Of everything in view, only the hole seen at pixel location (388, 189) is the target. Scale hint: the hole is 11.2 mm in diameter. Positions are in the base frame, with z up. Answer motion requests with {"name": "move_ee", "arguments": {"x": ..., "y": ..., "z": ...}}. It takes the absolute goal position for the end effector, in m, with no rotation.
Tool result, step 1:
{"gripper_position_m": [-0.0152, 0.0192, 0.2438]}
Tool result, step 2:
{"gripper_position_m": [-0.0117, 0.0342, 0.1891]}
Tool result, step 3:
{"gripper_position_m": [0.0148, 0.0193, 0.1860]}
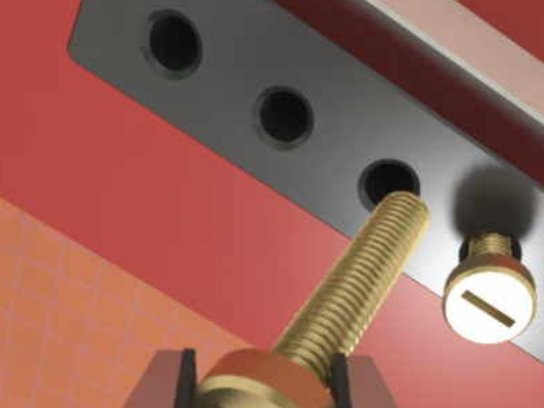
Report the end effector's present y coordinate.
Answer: 0.0193
